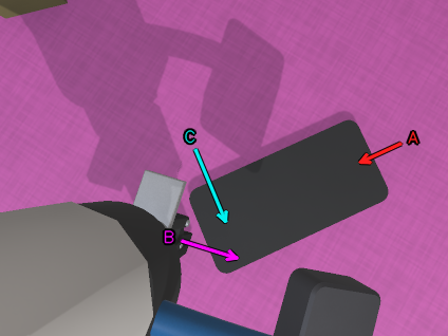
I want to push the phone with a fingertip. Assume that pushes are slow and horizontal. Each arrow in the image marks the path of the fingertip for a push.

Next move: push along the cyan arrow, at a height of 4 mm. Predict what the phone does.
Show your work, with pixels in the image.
The push goes from [195, 150] to [225, 221].
In the image, it goes mostly down.
The center of mass is at [289, 194].
The push's line passes left of the center of mass.
Pushing down, left of the center of mass, turns it counterclockwise.
Answer: It slides, and turns counterclockwise by about 25° (seen from above).
